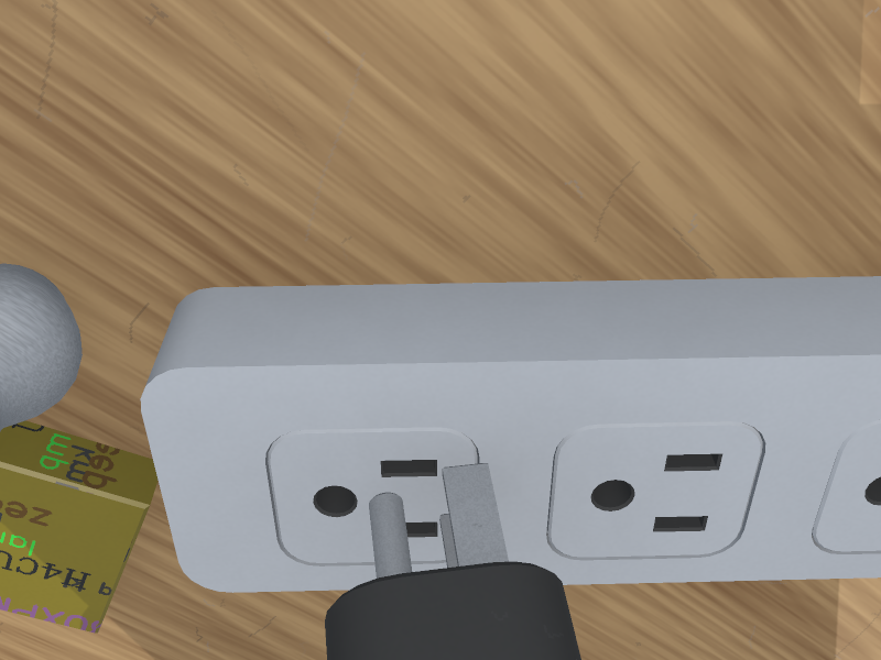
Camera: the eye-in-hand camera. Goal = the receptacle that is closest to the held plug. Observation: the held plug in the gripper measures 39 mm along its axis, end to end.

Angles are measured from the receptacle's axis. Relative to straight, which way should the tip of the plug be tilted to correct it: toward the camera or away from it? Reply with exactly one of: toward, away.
away
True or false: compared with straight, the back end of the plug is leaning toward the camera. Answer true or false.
false
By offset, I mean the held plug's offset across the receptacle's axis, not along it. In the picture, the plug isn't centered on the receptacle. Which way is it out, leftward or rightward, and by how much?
Rightward, 7 mm
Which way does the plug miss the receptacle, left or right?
right
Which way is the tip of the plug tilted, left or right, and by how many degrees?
Left, 7 degrees
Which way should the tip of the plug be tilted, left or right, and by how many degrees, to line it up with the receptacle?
Right, 7 degrees
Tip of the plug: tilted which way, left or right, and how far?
7° to the left
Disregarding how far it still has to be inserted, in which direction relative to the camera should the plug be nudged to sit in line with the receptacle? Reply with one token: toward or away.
away
